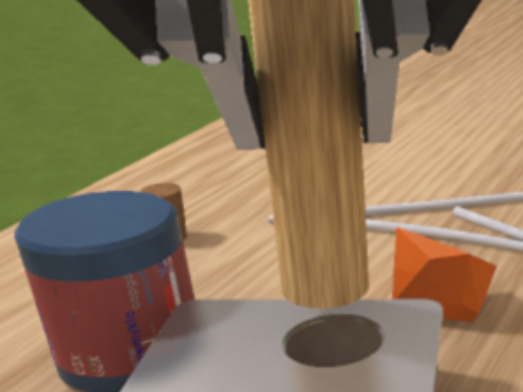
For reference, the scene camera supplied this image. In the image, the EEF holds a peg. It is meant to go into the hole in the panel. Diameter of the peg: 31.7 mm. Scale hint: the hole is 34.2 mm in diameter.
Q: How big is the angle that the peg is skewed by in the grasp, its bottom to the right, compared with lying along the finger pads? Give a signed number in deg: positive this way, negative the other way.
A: -1.8
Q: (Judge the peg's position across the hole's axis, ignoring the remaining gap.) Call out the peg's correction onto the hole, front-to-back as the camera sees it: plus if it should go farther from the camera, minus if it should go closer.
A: -18.1 mm
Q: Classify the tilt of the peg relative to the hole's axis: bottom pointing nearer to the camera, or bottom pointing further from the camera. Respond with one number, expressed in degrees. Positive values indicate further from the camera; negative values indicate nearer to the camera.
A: 1.4
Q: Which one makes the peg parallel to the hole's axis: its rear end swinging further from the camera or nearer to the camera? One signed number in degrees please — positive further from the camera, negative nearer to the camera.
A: 1.4
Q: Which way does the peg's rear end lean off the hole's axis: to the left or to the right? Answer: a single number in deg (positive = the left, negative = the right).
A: -1.8
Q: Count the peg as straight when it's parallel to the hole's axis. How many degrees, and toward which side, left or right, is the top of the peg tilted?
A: 1.8 degrees, right
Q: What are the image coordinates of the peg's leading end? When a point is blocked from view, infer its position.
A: (325, 286)
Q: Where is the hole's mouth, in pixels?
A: (333, 339)
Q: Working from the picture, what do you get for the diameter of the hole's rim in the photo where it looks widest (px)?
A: 97 px
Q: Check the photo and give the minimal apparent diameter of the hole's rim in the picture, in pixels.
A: 49 px
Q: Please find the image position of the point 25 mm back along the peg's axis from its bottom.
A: (320, 225)
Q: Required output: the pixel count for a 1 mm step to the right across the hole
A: 2.9
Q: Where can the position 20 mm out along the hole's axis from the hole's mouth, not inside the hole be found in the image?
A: (328, 290)
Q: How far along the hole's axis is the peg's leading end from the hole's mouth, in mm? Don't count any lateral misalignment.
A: 12.0 mm
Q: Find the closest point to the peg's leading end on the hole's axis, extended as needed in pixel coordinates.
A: (330, 310)
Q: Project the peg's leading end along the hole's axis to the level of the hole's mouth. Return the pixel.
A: (329, 314)
